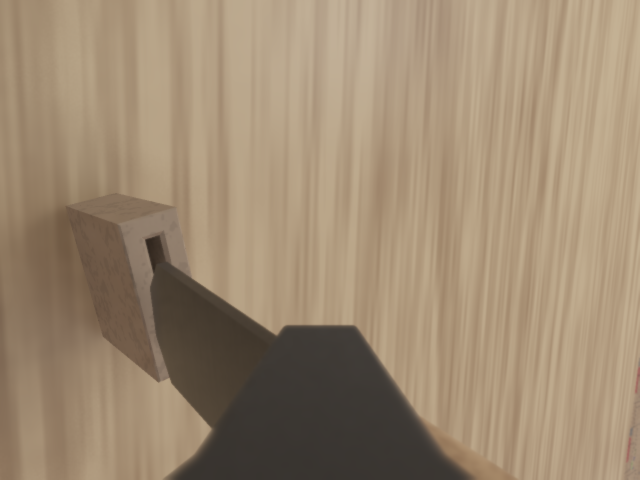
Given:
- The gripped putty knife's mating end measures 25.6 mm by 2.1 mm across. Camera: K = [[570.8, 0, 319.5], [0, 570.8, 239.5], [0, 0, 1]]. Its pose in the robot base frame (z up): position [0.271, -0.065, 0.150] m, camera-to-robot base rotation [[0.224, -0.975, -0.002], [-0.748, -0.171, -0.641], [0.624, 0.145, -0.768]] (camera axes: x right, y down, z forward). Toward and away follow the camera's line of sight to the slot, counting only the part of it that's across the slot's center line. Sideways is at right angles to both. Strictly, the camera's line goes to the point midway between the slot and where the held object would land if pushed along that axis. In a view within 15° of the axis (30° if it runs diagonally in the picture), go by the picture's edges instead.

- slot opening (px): (168, 296)
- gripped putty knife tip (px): (155, 311)
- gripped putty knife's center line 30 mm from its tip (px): (217, 367)
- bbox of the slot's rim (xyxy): [146, 235, 188, 354]
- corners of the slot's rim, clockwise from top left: (146, 240), (161, 235), (188, 348), (174, 354)
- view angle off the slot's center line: 27.8 degrees
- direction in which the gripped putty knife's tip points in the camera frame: [-0.57, -0.21, 0.79]
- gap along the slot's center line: 2 mm
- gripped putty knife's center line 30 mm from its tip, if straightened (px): (227, 354)
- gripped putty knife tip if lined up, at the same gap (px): (172, 299)
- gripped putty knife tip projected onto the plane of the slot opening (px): (151, 308)
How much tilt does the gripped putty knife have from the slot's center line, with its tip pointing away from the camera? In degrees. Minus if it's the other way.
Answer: +0.6
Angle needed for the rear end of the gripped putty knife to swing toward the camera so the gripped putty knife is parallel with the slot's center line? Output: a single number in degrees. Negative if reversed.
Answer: -0.6
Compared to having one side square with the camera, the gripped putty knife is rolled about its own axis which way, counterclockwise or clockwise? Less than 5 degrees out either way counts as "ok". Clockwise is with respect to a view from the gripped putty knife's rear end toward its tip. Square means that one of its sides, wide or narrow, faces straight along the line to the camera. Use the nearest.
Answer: clockwise
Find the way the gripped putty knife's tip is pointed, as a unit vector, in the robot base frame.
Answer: [0.08, -0.04, -1.00]
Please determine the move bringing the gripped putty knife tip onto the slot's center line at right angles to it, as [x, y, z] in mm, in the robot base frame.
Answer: [3.0, -3.2, 0.0]
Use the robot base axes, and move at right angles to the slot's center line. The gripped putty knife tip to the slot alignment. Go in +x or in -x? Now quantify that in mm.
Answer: +x, 3 mm
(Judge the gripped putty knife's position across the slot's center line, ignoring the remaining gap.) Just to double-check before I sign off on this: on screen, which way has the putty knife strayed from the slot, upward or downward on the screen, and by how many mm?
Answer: Downward, 4 mm
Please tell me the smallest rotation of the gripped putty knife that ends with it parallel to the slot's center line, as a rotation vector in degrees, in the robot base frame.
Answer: [2, 5, 0]
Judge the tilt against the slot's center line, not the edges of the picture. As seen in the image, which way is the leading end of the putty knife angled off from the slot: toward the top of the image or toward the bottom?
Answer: top
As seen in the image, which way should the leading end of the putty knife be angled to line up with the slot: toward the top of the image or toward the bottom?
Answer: bottom
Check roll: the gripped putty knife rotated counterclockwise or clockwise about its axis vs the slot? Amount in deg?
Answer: clockwise, 5.4 degrees
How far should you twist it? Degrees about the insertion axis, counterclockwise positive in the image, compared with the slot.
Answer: +5.4
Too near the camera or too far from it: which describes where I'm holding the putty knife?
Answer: Too near the camera.
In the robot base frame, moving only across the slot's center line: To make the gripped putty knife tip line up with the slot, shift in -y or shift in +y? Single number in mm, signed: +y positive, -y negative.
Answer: -3
